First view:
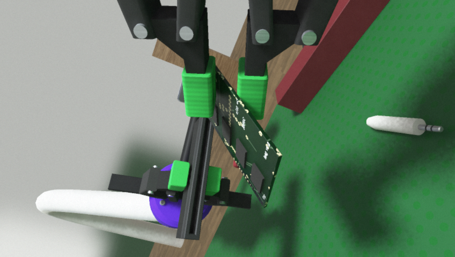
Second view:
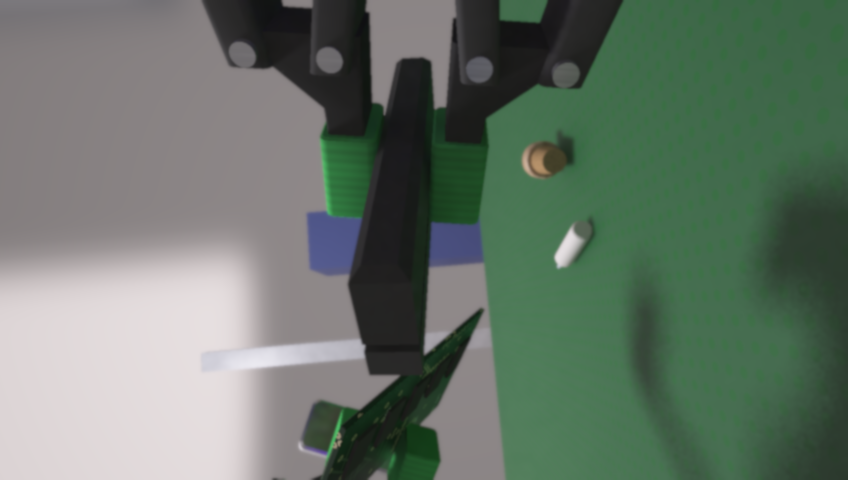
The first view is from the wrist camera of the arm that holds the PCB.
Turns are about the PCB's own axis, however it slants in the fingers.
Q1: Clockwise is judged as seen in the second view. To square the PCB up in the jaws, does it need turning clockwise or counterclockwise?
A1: Counterclockwise
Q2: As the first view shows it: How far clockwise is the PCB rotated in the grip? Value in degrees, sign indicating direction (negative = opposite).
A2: -31
